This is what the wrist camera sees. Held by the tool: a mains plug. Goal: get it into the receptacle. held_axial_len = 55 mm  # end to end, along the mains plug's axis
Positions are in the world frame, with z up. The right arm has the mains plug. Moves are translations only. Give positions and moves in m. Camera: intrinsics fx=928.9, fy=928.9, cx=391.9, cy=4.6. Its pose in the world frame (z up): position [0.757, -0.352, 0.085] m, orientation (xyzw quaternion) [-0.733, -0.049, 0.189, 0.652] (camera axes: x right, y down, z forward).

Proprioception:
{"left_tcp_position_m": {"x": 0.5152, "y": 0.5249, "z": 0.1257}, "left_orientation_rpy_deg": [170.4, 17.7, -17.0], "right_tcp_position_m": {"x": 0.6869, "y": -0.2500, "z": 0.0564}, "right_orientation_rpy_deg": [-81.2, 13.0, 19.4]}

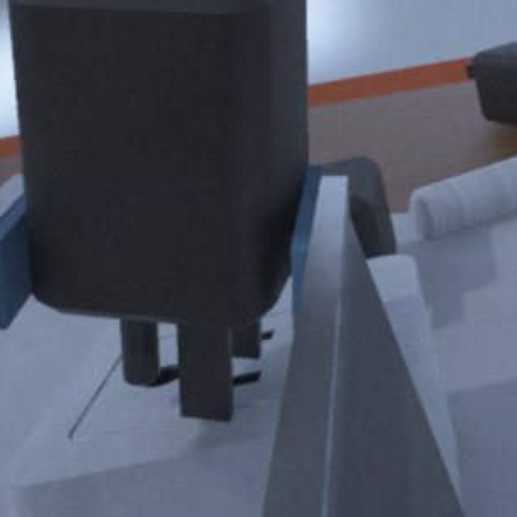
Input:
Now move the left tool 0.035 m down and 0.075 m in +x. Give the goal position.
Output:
{"x": 0.5902, "y": 0.5249, "z": 0.0907}
